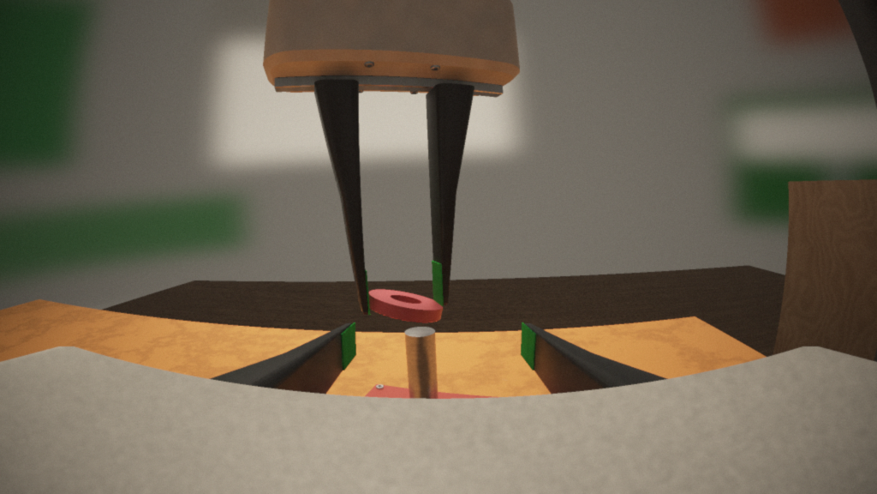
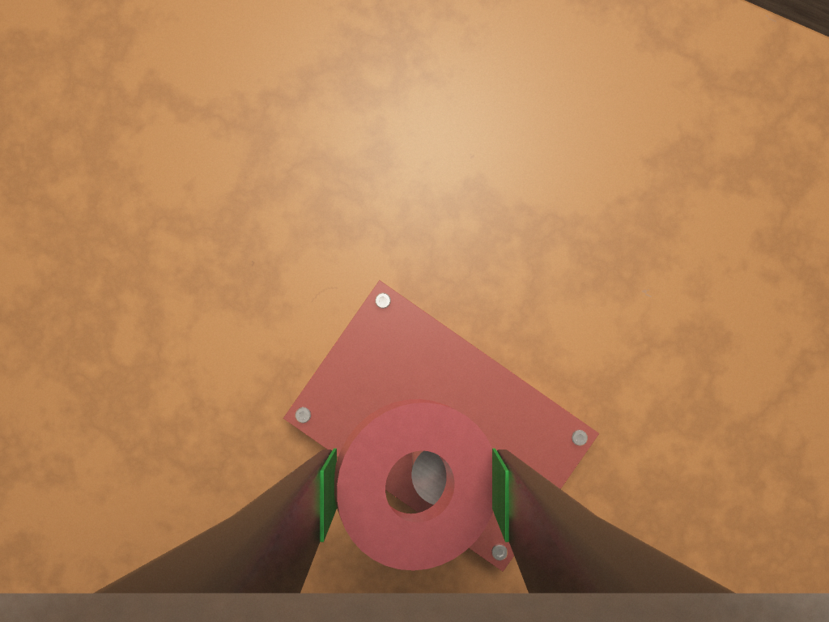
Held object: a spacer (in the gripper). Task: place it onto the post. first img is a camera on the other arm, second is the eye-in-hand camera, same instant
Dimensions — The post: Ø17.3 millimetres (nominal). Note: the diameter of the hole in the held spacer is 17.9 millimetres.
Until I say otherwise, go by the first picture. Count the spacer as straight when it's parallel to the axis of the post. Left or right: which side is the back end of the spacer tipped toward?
Right
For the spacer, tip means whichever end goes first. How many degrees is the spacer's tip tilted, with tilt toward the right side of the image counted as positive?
-14°
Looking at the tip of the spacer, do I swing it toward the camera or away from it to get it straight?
Away
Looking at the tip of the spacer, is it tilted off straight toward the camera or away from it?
Toward
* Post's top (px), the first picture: (419, 331)
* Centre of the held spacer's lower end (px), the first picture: (403, 311)
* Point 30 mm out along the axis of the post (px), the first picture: (417, 279)
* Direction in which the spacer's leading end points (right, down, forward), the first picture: [-0.20, 0.98, 0.04]
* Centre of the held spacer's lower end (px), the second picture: (413, 479)
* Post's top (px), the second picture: (442, 475)
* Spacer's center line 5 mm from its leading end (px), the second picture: (418, 484)
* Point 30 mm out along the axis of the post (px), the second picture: (448, 507)
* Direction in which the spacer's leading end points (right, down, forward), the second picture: [-0.25, -0.01, 0.97]
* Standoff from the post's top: 12.6 mm
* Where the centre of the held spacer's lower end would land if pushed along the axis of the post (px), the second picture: (413, 467)
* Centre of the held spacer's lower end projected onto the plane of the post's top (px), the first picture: (405, 332)
